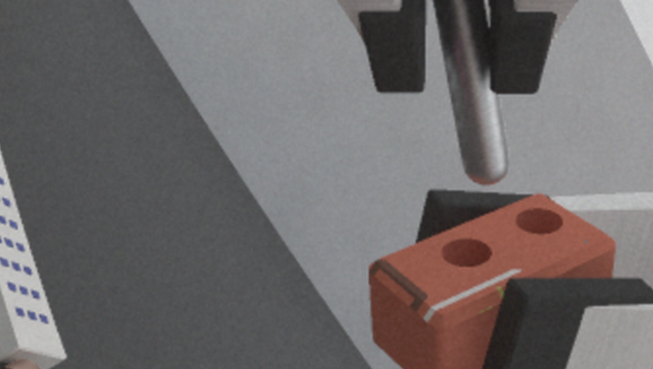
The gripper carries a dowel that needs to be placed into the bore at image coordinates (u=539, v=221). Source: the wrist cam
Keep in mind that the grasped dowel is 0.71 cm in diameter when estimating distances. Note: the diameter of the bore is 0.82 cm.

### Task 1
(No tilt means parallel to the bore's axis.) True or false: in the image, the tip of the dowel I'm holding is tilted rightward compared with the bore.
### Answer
True

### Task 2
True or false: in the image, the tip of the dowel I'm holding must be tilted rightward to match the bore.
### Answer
False

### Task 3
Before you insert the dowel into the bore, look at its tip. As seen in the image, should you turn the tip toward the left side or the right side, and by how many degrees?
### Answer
The left side, 10 degrees

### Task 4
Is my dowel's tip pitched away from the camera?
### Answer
No.

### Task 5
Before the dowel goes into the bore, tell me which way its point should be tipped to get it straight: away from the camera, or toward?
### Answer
Away

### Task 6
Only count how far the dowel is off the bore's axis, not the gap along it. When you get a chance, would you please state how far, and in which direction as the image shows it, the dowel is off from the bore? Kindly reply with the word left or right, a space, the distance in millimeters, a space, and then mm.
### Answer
left 8.1 mm

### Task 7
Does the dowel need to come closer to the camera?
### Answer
No.

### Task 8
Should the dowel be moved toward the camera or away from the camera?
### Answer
away from the camera

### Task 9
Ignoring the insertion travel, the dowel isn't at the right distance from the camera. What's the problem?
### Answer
It's too close to the camera.
